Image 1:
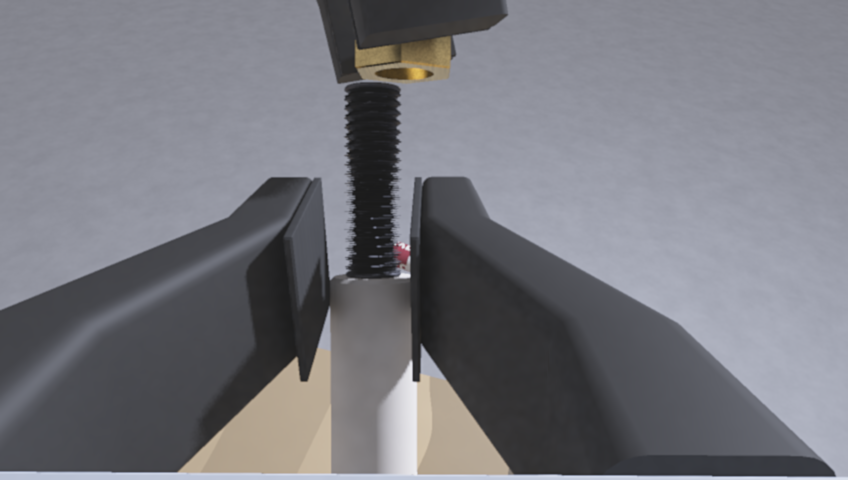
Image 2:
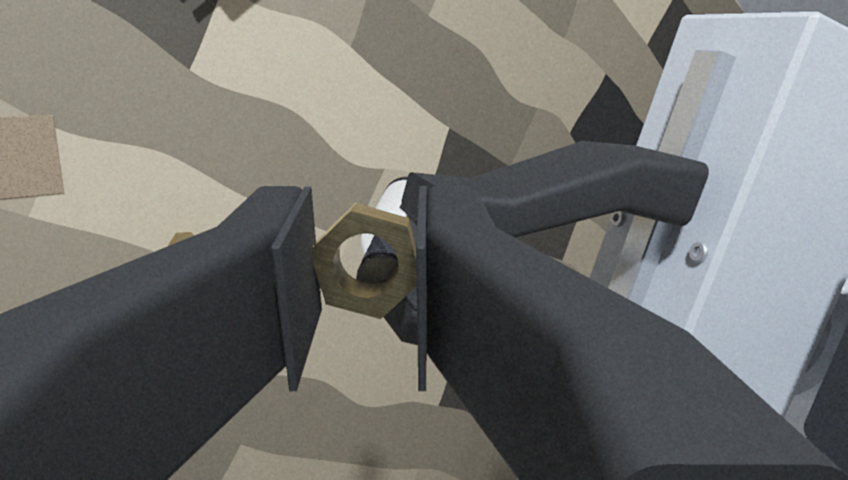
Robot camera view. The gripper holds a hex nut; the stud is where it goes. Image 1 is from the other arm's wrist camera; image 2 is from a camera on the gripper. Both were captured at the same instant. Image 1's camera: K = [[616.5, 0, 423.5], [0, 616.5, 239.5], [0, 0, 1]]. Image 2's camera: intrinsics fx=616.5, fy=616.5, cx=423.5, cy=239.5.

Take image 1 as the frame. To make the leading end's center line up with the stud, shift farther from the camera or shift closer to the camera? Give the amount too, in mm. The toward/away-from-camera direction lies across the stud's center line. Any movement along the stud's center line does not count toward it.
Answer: closer, 3.0 mm
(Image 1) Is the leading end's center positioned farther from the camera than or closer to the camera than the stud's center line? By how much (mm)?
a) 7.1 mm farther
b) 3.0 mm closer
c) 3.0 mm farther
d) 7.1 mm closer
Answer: c
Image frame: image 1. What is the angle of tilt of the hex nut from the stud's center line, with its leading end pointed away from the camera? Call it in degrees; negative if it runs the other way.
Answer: 1
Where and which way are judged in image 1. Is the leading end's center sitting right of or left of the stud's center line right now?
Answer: right
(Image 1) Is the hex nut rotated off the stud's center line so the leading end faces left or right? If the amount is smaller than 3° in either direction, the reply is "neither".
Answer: neither
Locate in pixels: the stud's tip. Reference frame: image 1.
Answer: (372, 87)
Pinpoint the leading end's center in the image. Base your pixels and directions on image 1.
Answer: (404, 74)
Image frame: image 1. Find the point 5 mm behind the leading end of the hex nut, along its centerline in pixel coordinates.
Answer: (404, 45)
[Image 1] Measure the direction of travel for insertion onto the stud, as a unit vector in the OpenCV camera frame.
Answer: [0.00, 1.00, 0.04]
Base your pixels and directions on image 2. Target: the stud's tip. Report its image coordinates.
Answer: (382, 281)
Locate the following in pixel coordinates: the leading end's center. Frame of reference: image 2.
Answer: (370, 253)
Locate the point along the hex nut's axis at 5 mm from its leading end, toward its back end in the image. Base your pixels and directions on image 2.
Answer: (367, 260)
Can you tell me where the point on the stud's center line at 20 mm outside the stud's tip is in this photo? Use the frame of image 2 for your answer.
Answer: (371, 319)
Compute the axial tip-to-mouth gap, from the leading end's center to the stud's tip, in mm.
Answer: 3.0 mm
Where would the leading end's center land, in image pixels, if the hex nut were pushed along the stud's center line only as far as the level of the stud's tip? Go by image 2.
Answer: (371, 249)
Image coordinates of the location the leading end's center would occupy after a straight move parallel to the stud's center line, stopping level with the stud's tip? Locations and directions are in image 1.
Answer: (404, 91)
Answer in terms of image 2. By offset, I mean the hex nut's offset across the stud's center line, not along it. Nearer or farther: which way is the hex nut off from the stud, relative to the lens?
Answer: Nearer
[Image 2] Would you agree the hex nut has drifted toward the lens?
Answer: Yes
